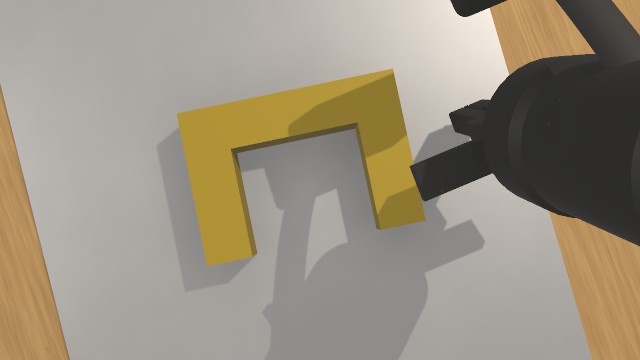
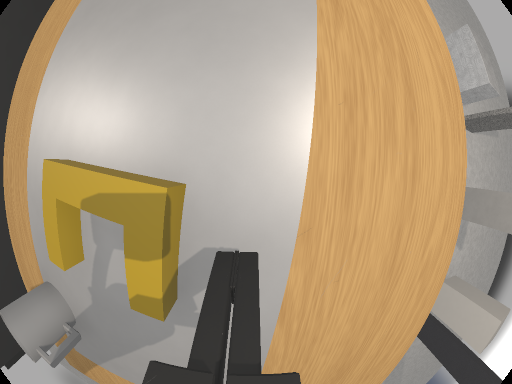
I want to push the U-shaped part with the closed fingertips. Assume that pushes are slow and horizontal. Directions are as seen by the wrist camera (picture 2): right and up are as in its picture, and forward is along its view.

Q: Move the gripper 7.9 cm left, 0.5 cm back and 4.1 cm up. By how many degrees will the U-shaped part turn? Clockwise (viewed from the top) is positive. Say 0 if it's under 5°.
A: -16

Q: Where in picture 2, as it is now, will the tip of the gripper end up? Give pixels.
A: [117, 190]

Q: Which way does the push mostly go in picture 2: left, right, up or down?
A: left

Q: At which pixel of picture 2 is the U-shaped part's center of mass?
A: [96, 218]

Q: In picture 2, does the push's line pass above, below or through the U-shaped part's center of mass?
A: Above it
